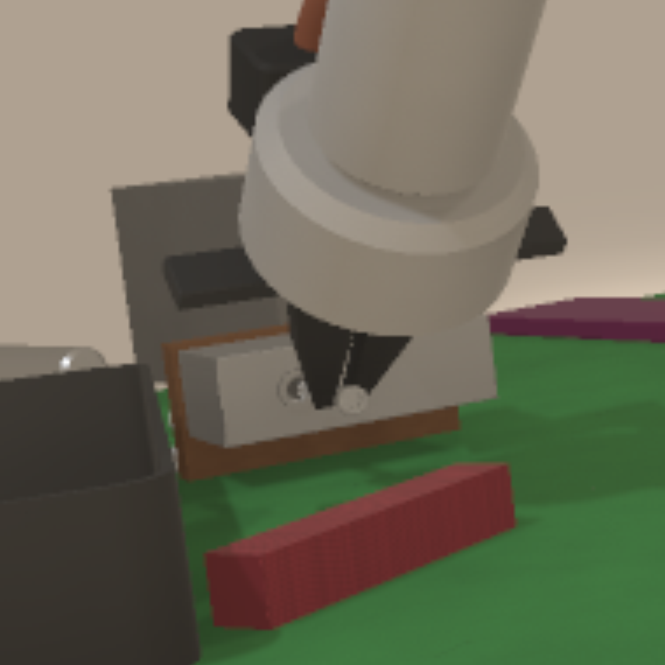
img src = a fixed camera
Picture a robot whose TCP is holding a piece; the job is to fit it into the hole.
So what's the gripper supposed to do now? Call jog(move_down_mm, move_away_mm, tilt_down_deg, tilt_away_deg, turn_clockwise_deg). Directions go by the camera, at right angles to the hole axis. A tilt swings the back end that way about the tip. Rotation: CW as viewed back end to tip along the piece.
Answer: jog(0.5, -0.8, 0, -1, 0)

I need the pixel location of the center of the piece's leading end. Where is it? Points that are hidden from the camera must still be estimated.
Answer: (305, 389)

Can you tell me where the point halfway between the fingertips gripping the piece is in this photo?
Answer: (336, 400)

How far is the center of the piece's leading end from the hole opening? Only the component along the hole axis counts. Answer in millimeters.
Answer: Hard to tell from this far: probably 0 to 20 mm. A closer look would settle it.

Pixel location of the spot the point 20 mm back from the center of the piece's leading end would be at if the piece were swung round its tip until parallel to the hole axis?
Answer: (331, 394)

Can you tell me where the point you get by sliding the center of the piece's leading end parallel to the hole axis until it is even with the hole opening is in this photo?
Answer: (301, 388)
